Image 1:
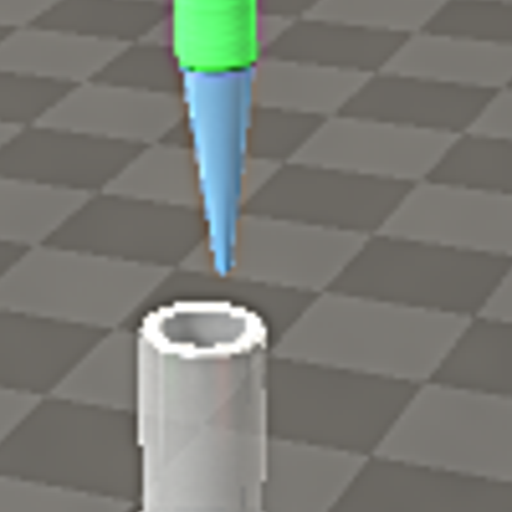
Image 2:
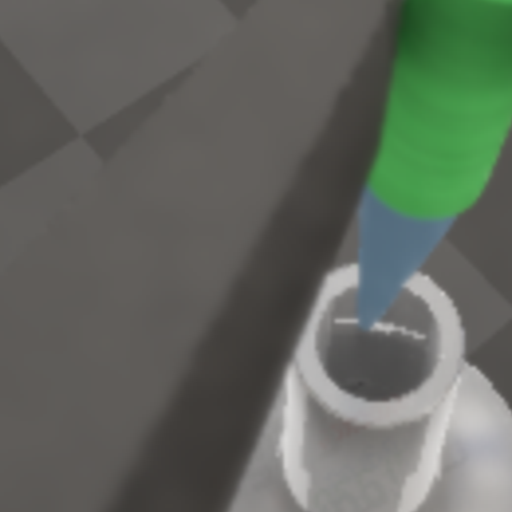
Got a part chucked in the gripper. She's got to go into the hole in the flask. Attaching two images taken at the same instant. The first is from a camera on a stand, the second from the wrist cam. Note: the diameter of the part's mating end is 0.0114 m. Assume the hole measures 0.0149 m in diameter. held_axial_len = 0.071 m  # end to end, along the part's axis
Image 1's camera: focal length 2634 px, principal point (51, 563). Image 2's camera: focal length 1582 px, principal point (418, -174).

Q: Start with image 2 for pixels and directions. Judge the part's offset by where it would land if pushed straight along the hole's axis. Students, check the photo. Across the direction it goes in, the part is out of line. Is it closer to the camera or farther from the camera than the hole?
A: Closer
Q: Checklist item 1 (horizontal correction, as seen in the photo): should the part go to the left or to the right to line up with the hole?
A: Right
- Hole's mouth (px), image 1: (203, 328)
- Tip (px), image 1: (224, 270)
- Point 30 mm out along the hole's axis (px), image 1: (204, 157)
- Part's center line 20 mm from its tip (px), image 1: (220, 151)
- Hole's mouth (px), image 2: (378, 339)
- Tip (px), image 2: (366, 320)
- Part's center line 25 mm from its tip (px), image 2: (405, 211)
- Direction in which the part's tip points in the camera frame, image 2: [-0.18, 0.66, 0.73]
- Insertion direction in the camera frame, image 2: [-0.09, 0.67, 0.73]
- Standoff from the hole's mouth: 10.7 mm
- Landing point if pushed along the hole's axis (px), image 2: (360, 361)
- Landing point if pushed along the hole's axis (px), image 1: (223, 329)
